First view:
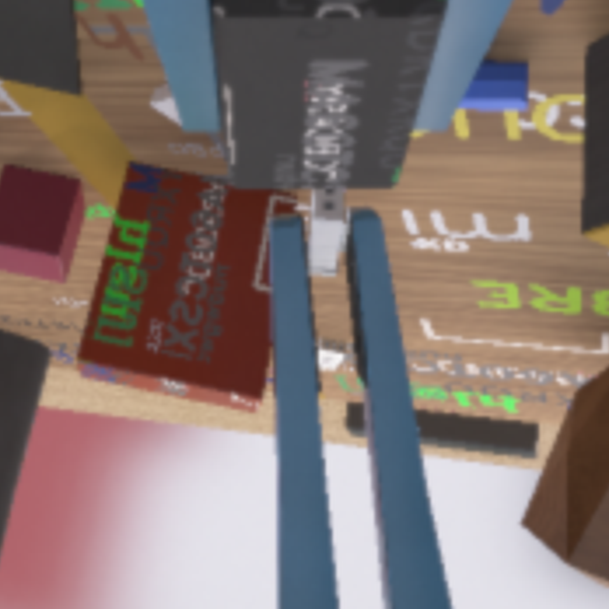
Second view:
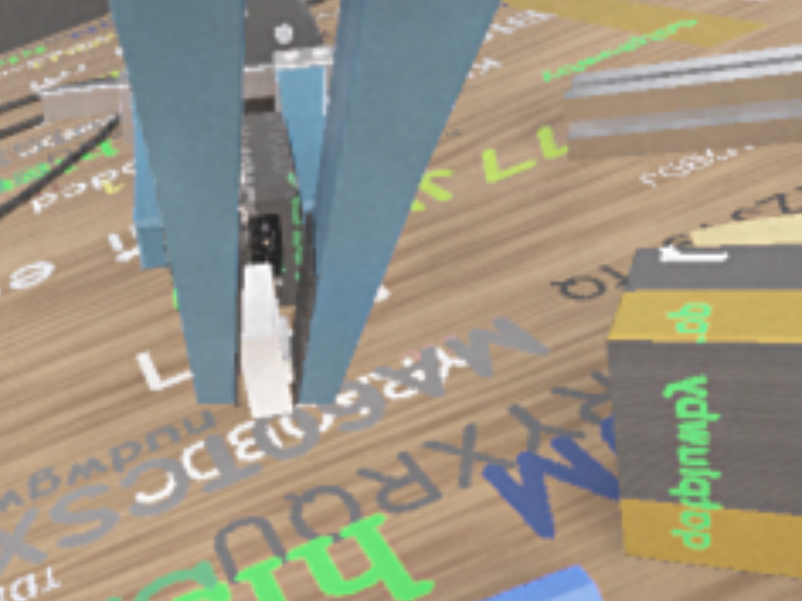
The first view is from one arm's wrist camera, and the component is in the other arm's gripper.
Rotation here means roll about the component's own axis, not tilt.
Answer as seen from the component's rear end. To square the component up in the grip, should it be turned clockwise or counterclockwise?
Clockwise

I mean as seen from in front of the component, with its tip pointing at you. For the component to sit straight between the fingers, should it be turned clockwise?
No

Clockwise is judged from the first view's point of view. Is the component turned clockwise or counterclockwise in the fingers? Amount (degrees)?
11.1 degrees clockwise

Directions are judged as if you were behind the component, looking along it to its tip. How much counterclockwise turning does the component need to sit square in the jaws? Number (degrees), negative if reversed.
-11.1
